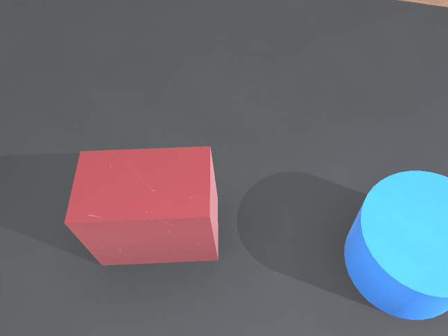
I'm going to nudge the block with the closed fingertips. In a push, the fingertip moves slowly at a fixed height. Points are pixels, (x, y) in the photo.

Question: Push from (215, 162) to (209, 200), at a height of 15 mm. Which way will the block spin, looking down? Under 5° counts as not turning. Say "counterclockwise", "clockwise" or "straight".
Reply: clockwise
